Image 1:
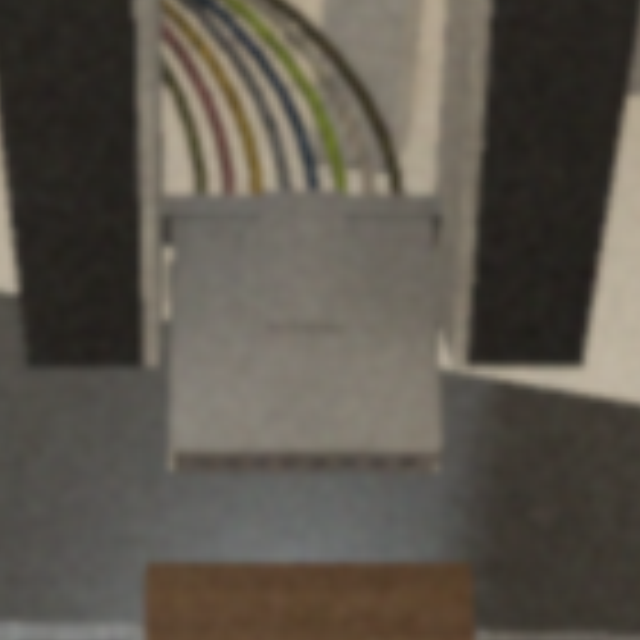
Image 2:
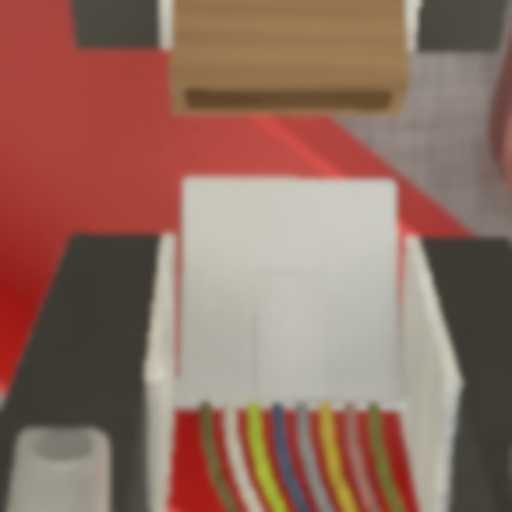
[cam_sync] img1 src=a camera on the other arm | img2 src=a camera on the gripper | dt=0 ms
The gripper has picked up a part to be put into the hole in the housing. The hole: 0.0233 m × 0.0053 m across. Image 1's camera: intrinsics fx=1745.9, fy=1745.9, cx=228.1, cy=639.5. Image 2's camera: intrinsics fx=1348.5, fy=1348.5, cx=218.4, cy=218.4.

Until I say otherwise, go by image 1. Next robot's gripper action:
It's lined up and straight, so push it straight in.

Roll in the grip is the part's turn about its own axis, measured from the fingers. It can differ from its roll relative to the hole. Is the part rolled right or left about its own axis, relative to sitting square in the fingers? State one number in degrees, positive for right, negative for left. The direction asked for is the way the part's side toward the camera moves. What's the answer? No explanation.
0.0
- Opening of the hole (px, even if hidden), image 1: (306, 579)
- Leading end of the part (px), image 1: (304, 462)
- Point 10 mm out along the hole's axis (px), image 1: (304, 467)
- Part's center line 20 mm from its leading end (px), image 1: (301, 253)
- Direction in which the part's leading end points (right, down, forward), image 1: [0.00, 0.95, -0.30]
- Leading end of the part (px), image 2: (288, 186)
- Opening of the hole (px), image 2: (287, 99)
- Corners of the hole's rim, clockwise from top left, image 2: (183, 88), (393, 90), (388, 110), (185, 108)
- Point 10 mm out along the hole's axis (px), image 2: (288, 182)
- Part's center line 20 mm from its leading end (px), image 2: (289, 363)
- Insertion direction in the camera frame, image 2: [0.01, -0.94, 0.34]
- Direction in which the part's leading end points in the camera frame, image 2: [0.01, -0.94, 0.34]
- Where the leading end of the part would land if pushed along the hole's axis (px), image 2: (287, 99)
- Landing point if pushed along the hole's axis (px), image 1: (306, 579)
